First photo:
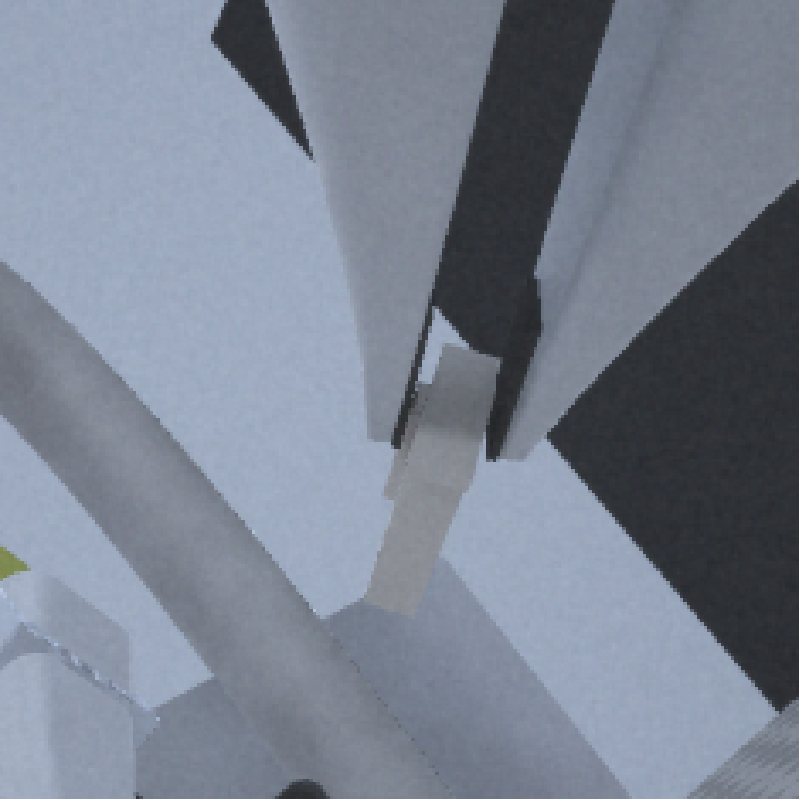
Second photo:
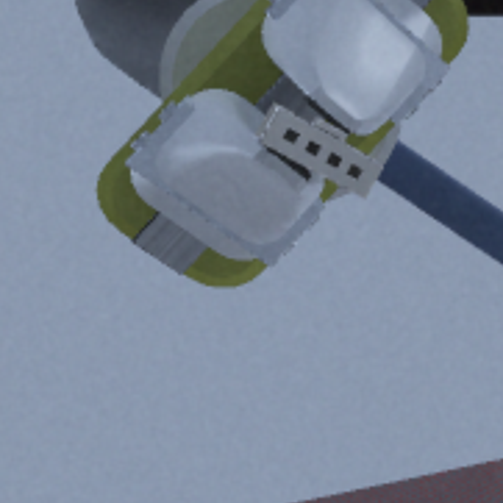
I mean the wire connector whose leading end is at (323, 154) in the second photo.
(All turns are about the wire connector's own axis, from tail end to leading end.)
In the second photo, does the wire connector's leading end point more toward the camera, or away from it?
Toward
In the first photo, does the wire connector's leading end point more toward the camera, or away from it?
Away
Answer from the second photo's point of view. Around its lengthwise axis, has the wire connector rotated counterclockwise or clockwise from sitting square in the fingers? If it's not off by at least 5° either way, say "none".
Counterclockwise
